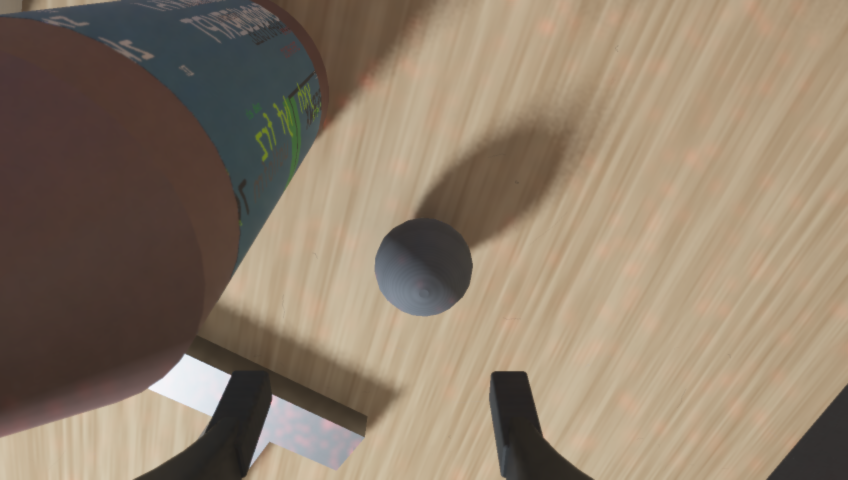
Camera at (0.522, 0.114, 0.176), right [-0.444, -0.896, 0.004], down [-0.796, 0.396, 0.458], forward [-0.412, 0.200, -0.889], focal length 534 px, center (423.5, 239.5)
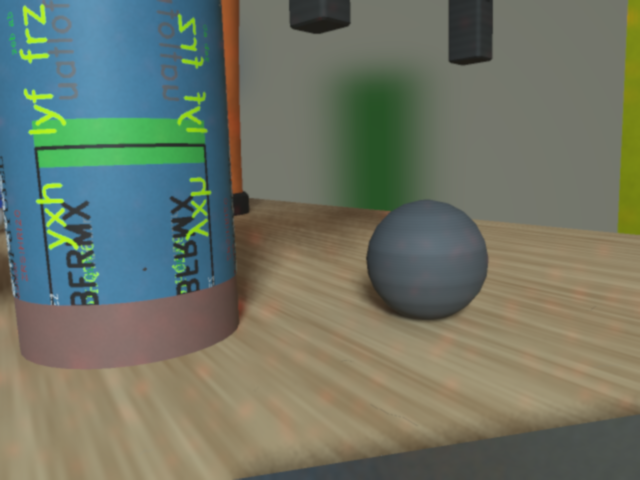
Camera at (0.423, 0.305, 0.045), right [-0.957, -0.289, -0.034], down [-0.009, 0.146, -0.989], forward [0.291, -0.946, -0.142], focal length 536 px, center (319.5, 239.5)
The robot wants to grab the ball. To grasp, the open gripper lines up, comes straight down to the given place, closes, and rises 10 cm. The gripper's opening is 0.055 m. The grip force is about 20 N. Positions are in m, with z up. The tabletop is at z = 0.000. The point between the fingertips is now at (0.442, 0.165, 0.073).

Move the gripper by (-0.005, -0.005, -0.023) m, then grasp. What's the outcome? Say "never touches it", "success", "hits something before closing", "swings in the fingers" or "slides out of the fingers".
never touches it

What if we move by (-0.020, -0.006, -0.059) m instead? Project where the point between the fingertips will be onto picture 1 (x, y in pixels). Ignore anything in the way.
(431, 304)

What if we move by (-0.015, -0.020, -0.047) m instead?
(464, 296)
